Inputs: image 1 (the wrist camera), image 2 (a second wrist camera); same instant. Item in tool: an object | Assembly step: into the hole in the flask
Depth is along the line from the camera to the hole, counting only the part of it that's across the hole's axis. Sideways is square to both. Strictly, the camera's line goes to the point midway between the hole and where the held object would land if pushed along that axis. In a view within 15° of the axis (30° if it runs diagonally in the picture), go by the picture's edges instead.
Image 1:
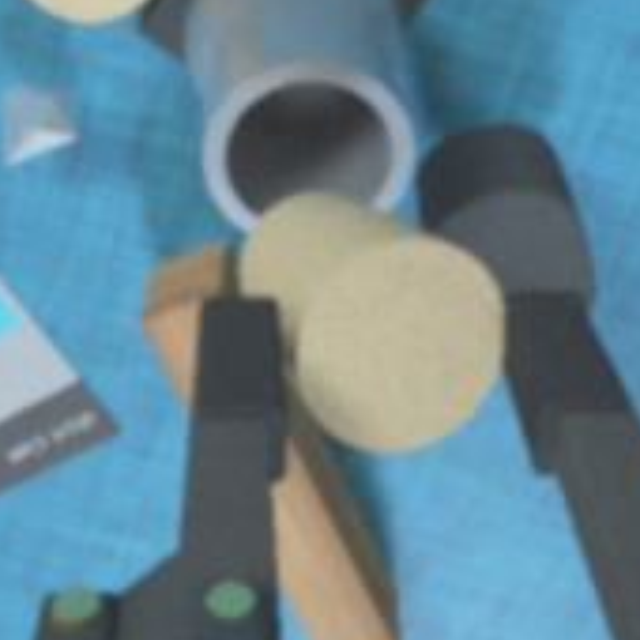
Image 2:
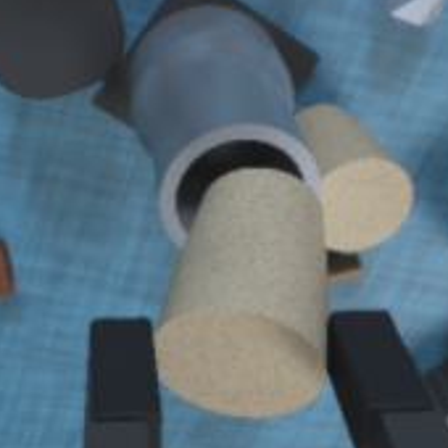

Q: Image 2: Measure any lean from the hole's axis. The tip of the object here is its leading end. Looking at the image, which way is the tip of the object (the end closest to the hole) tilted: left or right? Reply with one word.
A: right
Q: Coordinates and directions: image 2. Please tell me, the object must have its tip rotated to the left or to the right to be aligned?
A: To the left.
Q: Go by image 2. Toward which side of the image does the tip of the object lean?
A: Right
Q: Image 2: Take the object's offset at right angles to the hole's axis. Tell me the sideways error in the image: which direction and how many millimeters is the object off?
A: Right, 3.3 mm
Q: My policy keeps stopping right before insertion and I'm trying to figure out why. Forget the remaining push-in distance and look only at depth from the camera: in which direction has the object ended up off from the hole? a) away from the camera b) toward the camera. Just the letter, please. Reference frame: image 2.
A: b
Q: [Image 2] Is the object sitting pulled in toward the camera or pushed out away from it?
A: Pulled in toward the camera, 7.5 mm.
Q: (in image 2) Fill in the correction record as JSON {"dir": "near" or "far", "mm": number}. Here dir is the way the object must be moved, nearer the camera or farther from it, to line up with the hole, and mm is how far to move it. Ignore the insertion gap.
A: {"dir": "far", "mm": 7.5}
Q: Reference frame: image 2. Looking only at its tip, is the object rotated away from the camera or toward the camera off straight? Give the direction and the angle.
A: Toward the camera, 9°
